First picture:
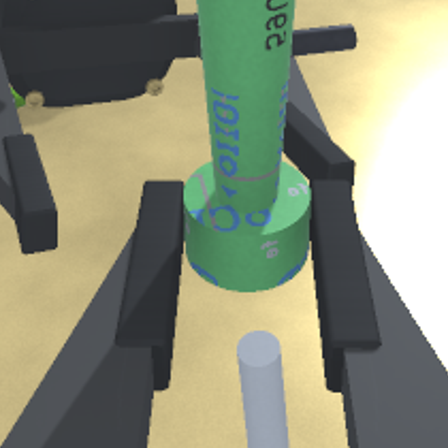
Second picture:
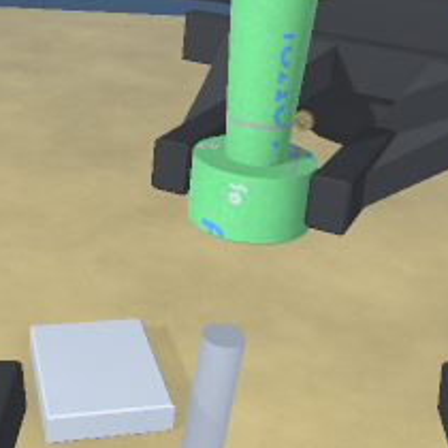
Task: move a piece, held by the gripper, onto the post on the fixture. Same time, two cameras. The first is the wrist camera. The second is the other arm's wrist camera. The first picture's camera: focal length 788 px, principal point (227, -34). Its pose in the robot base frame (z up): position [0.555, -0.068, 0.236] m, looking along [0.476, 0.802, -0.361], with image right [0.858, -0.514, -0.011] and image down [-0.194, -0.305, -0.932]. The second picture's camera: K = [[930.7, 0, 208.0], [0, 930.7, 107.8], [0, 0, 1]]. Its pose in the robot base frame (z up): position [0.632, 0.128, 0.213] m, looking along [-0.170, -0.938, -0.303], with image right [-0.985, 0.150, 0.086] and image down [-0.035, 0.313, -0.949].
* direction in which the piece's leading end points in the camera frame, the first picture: [0.01, 0.92, 0.38]
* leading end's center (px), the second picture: (248, 218)
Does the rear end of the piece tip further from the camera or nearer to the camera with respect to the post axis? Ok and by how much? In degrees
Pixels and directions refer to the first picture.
nearer, 0.4°
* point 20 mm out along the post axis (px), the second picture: (247, 215)
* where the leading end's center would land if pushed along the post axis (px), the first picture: (257, 347)
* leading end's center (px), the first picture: (246, 247)
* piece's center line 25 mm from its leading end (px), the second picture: (268, 49)
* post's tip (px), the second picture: (224, 335)
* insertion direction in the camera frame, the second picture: [-0.17, 0.93, 0.31]
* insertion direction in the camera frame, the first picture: [0.09, 0.92, 0.38]
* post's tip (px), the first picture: (258, 348)
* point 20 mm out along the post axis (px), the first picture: (247, 244)
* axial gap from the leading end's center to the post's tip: 19.6 mm
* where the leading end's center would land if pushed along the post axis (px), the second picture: (225, 335)
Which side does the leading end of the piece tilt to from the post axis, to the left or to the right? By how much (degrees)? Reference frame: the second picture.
right, 4.3°
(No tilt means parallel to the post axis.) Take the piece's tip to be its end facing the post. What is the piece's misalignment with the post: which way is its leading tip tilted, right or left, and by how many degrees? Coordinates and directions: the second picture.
Right, 4.3 degrees
